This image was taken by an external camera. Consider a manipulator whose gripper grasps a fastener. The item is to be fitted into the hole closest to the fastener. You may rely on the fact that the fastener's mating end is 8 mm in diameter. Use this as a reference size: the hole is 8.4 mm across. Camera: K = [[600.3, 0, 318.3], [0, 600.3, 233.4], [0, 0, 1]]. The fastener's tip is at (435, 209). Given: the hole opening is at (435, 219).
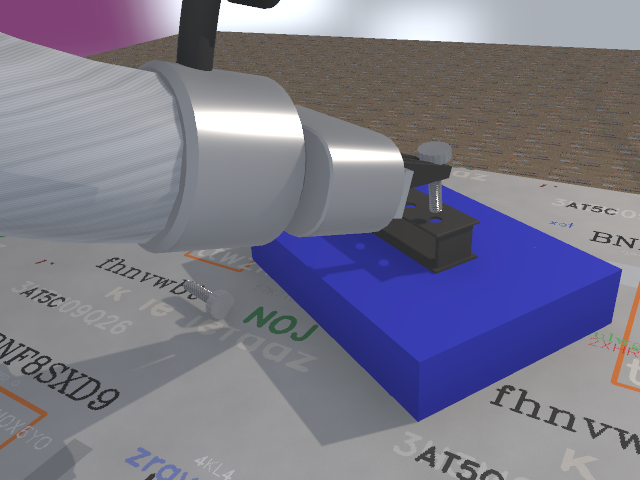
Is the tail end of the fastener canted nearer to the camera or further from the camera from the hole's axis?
Nearer
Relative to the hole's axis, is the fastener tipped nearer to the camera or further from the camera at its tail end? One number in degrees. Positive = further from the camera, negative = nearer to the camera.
-6
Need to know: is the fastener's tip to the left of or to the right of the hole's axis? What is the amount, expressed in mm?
0.2 mm left
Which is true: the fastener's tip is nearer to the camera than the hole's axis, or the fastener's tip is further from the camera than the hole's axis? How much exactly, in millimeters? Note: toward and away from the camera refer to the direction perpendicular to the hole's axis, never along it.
0.1 mm further
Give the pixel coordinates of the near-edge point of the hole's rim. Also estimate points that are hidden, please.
(435, 222)
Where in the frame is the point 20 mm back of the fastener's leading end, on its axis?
(434, 180)
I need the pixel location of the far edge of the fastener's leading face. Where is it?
(435, 206)
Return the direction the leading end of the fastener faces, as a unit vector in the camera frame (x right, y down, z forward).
[0.13, 0.83, 0.54]
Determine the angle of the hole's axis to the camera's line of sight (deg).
64
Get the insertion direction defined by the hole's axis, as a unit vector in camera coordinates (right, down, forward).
[0.06, 0.89, 0.46]
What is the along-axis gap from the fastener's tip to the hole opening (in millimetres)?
6.7
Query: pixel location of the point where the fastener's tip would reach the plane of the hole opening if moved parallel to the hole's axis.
(435, 219)
